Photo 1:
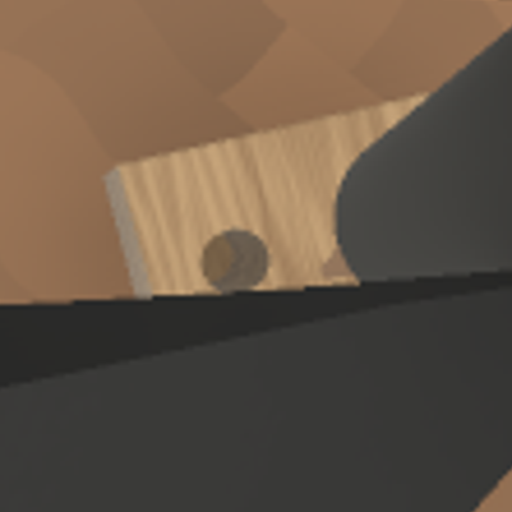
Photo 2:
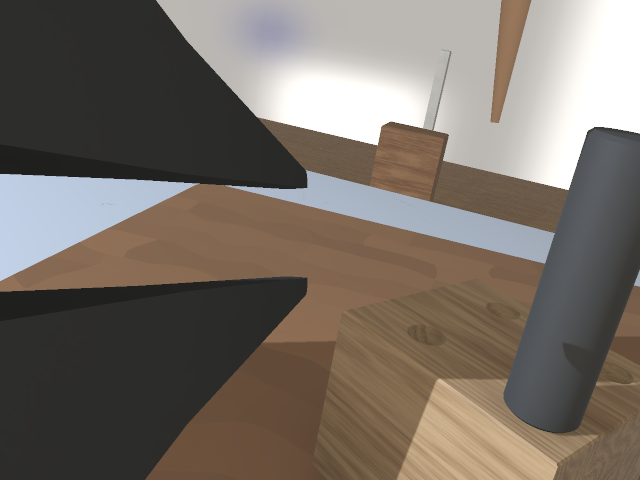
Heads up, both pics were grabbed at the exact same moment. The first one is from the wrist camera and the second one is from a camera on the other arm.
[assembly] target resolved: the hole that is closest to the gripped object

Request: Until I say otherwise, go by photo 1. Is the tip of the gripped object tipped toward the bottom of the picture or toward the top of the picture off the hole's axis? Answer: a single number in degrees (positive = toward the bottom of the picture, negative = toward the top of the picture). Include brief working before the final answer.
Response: Tip at (328, 270)
50 mm back along its center line: (422, 221)
If it were straight, that would be at (423, 283)
The difference has a component of 61.8 px toward the top of the picture
At about 9.79 px/mm, that's 61.8 / 9.79 = 6.3 mm
Its rear end leans asin(6.3 / 50) = 7° that way, so its tip points toward the bottom of the picture
Answer: 7
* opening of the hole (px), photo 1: (235, 261)
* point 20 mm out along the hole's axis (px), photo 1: (251, 264)
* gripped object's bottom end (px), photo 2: (494, 122)
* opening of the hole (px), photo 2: (426, 334)
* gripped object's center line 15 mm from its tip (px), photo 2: (505, 62)
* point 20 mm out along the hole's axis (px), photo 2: (442, 272)
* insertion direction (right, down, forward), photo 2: [-0.16, 0.92, 0.35]
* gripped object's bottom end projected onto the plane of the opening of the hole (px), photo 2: (438, 333)
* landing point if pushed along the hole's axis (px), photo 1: (260, 261)
